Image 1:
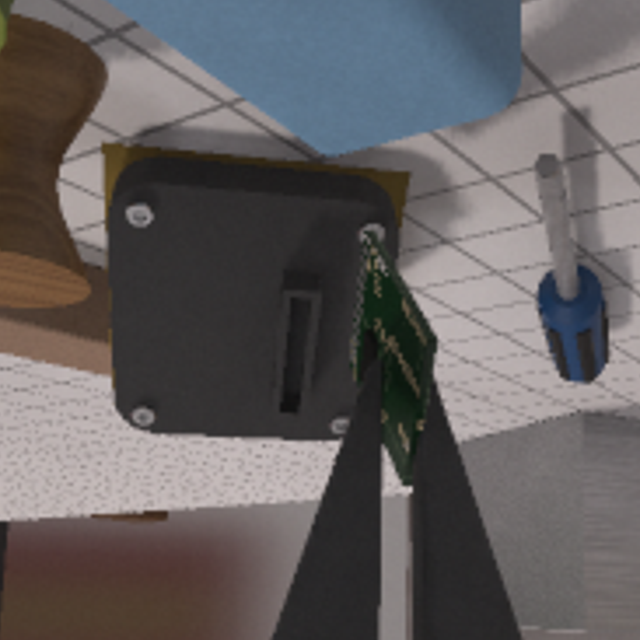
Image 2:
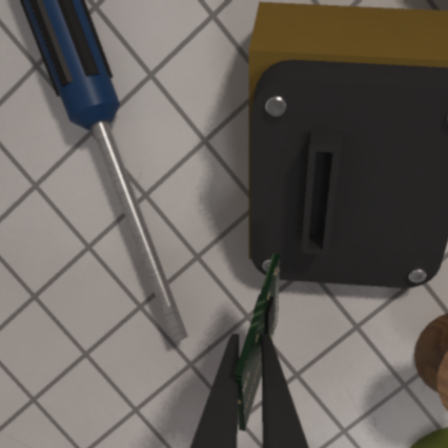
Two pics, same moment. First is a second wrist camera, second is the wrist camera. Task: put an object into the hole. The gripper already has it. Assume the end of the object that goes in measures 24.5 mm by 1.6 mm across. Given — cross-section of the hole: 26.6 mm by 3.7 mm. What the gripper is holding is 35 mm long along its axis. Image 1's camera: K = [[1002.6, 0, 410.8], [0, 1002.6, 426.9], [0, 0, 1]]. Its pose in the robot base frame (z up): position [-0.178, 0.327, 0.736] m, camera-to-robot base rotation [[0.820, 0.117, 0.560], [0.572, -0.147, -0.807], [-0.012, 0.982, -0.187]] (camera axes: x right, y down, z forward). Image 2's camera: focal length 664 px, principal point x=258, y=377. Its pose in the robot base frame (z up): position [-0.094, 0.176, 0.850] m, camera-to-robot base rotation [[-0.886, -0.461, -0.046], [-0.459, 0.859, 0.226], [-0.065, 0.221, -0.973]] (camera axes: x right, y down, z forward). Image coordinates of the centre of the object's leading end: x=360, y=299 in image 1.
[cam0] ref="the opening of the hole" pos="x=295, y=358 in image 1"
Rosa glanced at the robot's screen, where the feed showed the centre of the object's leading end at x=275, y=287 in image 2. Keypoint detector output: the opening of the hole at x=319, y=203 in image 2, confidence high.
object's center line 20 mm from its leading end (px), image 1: x=392, y=362
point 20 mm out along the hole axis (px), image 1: x=297, y=433
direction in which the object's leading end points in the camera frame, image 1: [-0.28, -0.57, 0.77]
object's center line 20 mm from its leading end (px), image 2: x=256, y=352
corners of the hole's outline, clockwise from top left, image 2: x=316, y=151, x=333, y=152, x=322, y=249, x=307, y=248
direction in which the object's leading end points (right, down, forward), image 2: [0.24, -0.82, 0.52]
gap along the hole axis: 8.1 mm
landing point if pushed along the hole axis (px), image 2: x=278, y=266
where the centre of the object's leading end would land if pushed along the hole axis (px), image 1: x=357, y=271
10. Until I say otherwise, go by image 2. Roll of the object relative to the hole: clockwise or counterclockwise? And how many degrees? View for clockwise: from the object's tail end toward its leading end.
0°
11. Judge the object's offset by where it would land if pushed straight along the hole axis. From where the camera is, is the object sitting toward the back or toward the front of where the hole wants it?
back
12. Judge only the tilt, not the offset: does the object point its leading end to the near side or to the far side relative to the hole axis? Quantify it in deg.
near side, 7°
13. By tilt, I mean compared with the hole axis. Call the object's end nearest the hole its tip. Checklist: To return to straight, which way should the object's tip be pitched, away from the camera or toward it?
The tip should be pitched 7° away from the camera.
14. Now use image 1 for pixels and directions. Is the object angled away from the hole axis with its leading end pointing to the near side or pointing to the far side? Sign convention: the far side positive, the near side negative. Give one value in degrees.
6
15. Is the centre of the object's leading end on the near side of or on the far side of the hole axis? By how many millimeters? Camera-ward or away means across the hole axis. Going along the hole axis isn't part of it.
near side, 17.9 mm
